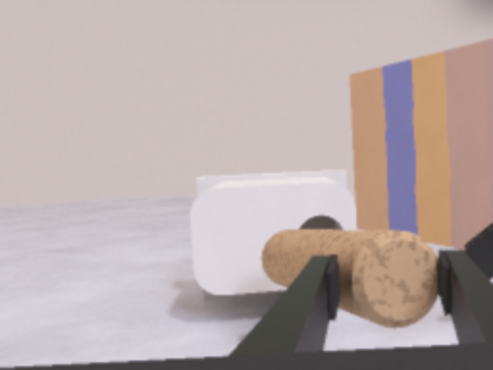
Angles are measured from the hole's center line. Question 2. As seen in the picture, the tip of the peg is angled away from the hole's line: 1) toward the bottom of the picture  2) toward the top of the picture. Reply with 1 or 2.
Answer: 1
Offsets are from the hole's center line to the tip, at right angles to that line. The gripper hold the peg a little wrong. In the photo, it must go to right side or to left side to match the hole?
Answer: Right side
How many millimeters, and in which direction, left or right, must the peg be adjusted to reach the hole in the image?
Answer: 15.0 mm, right
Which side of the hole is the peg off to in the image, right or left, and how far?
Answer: Left, 15.0 mm
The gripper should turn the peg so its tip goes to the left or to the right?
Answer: So the tip goes to the right.
